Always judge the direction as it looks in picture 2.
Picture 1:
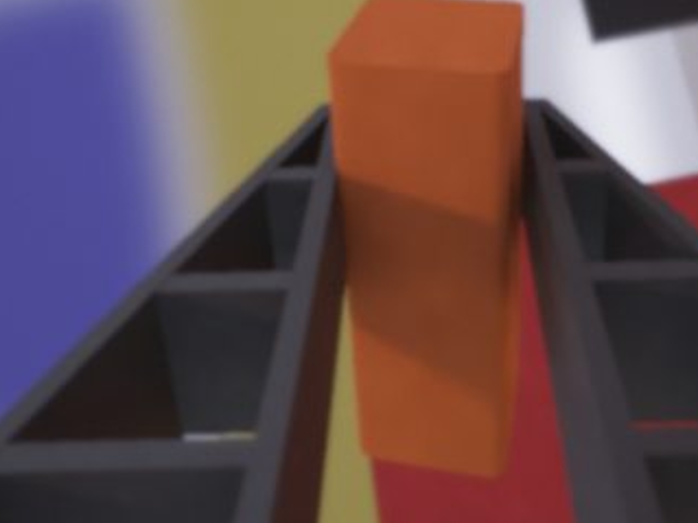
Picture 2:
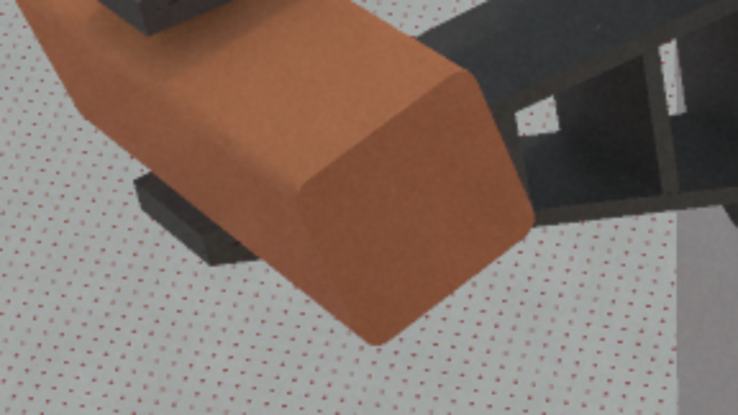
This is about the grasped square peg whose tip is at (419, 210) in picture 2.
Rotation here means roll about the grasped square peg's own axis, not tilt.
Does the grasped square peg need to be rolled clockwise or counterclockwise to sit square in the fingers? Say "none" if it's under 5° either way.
clockwise
